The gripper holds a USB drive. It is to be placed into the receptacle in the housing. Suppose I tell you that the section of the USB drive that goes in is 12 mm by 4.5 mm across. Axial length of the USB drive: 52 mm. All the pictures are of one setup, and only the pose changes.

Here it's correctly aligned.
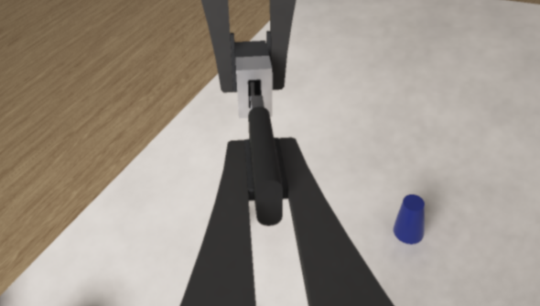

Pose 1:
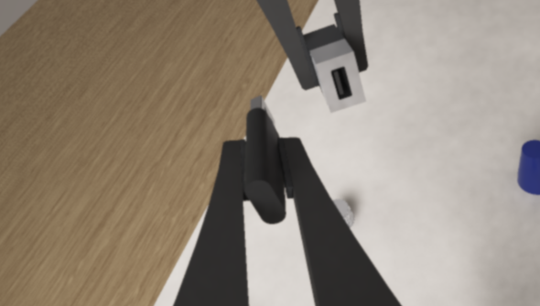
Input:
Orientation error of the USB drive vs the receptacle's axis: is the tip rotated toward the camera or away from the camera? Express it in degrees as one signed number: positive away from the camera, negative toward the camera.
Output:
1
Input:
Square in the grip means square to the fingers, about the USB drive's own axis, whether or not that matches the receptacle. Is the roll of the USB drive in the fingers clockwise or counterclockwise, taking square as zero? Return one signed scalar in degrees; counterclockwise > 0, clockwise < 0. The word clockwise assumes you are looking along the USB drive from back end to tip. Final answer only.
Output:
24
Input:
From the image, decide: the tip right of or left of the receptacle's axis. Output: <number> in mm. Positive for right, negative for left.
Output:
-30.1
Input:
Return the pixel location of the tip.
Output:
(262, 110)
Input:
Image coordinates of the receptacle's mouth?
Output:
(341, 83)
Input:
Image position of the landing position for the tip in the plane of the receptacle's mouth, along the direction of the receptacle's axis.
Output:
(262, 108)

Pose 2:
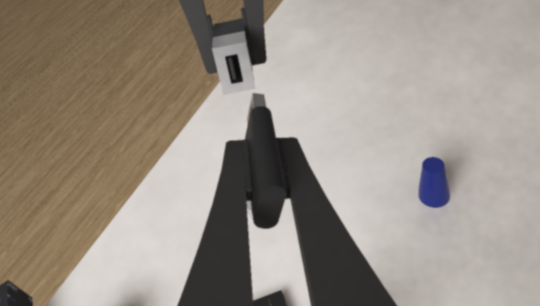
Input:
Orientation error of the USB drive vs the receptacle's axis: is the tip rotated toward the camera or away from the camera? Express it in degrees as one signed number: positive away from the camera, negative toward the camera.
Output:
-3
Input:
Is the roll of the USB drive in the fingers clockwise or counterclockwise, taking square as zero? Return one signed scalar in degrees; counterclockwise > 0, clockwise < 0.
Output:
-12
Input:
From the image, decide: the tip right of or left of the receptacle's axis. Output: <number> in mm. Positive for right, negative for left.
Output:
6.8
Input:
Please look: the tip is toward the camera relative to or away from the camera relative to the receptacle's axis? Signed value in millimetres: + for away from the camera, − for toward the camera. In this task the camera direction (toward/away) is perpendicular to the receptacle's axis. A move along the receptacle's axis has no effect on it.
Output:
5.4
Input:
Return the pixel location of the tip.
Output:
(255, 107)
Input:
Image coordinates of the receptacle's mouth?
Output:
(234, 69)
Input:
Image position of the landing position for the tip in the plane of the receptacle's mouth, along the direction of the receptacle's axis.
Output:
(251, 79)

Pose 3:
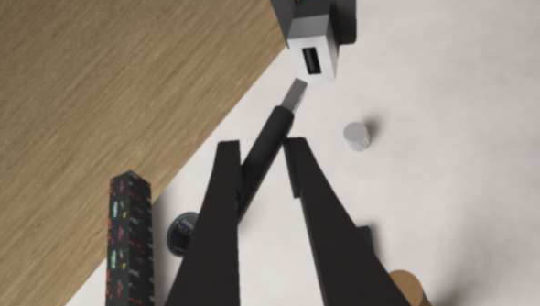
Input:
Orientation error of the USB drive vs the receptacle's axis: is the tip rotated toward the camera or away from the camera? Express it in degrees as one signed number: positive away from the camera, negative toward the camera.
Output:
-22
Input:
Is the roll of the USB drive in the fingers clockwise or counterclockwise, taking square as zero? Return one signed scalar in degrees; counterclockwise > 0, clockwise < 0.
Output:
1
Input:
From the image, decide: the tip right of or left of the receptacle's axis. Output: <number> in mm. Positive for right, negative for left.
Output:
-2.2
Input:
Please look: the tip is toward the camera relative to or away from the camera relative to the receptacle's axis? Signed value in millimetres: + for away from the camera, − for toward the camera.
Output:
-1.2
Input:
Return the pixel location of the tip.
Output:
(300, 87)
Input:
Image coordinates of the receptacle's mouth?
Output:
(311, 61)
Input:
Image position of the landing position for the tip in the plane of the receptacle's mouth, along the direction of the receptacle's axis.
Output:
(306, 57)

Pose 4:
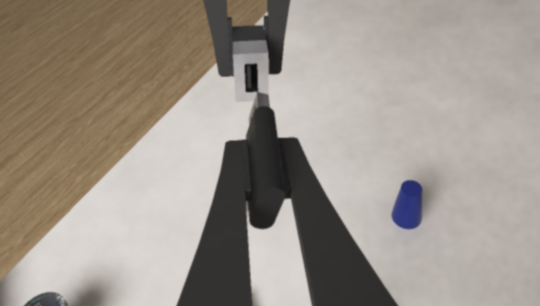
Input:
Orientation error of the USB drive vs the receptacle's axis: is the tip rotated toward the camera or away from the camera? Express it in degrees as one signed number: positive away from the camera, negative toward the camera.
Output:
-2
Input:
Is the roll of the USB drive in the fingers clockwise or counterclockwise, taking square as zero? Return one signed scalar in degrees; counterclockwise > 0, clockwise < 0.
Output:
-17
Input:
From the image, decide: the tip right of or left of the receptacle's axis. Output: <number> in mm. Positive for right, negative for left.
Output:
1.5
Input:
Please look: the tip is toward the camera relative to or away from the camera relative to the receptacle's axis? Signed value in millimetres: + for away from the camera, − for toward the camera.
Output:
2.9
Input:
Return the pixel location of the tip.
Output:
(258, 106)
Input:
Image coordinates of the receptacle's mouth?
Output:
(251, 78)
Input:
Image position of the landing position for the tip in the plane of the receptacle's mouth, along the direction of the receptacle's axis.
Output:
(255, 84)

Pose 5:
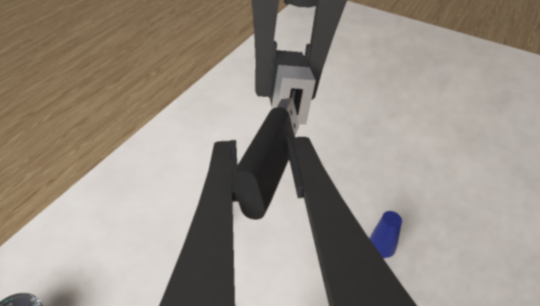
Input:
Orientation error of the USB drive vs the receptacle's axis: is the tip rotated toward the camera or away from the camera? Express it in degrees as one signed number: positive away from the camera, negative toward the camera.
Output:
10
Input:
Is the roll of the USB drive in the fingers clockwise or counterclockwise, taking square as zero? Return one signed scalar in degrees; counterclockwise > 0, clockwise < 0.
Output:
13
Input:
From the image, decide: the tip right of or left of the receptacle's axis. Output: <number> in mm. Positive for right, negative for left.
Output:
-2.9
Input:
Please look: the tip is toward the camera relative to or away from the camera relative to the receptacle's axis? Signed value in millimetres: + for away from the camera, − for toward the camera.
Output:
-8.4
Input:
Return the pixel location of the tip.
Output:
(290, 112)
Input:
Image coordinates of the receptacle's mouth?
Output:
(294, 102)
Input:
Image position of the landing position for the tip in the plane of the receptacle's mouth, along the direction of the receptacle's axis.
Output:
(282, 87)

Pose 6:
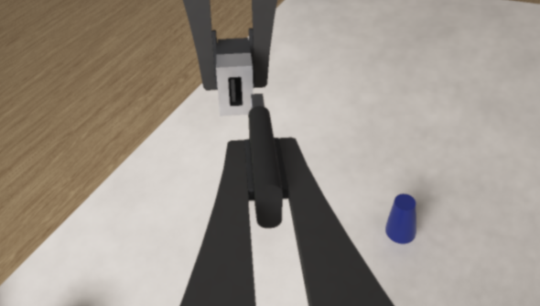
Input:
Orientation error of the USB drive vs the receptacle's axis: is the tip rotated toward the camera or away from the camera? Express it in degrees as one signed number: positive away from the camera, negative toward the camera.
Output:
-3
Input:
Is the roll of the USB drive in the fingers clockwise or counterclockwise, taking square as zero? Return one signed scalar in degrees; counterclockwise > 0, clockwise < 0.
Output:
0
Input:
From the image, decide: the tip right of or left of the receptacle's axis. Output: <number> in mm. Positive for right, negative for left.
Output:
7.6
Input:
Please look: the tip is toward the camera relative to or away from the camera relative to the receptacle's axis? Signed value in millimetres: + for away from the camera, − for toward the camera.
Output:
1.3
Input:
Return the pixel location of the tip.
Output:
(257, 107)
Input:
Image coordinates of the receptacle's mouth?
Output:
(235, 91)
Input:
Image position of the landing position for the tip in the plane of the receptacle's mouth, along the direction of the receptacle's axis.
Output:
(255, 93)

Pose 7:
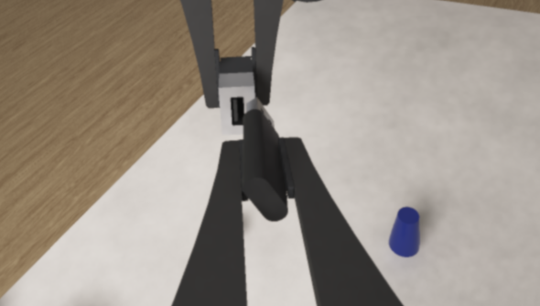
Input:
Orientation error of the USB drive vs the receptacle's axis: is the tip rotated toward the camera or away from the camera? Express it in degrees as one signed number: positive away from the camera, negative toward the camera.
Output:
2
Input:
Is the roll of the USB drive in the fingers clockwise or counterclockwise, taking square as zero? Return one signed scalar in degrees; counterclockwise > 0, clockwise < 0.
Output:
31
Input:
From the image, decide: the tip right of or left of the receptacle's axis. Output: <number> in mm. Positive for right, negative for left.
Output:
8.6
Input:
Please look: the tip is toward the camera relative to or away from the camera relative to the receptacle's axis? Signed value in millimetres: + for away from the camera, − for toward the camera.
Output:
-3.7
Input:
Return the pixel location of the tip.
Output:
(260, 111)
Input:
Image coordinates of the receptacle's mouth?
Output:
(237, 111)
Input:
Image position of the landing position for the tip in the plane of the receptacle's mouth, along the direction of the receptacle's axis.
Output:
(259, 101)
